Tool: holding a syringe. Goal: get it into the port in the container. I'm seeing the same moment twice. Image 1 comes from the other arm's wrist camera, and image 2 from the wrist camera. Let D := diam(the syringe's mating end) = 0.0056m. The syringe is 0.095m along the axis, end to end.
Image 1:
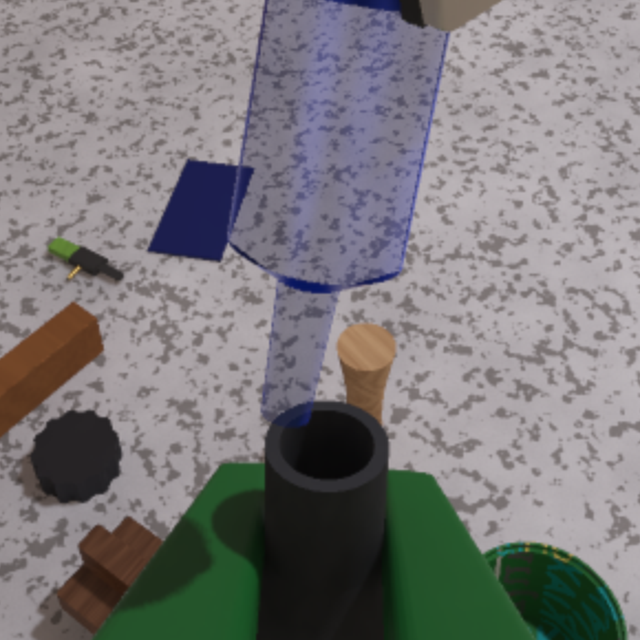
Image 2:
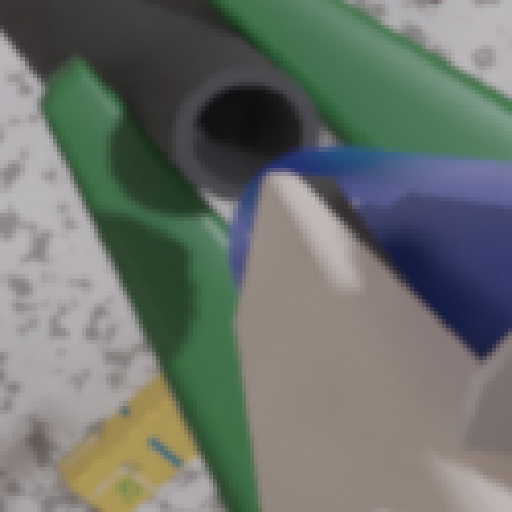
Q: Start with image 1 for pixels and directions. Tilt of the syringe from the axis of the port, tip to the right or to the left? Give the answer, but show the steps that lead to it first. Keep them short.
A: Tip at (285, 414)
30 mm back along its center line: (342, 96)
If it were straight, that would be at (287, 121)
The difference has a component of 54.7 px to the right
At about 12.34 px/mm, that's 54.7 / 12.34 = 4.4 mm
Its rear end leans asin(4.4 / 30) = 8° that way, so its tip points to the left
Final answer: Left

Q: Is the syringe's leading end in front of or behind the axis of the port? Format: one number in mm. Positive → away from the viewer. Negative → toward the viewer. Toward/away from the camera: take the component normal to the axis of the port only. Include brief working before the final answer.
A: Image 1: tip at (285, 414), port at (326, 443)
Image 2: tip at (277, 235), port at (247, 135)
Let g be the gap along the axis, d the offset away from image 1's camera, and s the offset to the right in image 1
s ≈ -4.0 mm
In image 1 it looks 2.4 mm out along the axis: 0.71 g + 0.7 d + 0.02 s = 2.4
In image 2 it looks 7.2 mm out along the axis: 0.42 g - 0.91 d + 0.05 s = 7.2
Solving: g = 7.9 mm, d = -4.5 mm
Final answer: -4.5

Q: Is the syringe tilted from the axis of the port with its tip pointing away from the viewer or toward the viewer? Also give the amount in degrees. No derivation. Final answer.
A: 14 degrees toward
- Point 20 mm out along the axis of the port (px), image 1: (332, 277)
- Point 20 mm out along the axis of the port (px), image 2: (333, 216)
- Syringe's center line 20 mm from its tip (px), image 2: (354, 256)
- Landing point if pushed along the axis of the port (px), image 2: (246, 202)
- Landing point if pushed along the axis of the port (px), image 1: (284, 477)
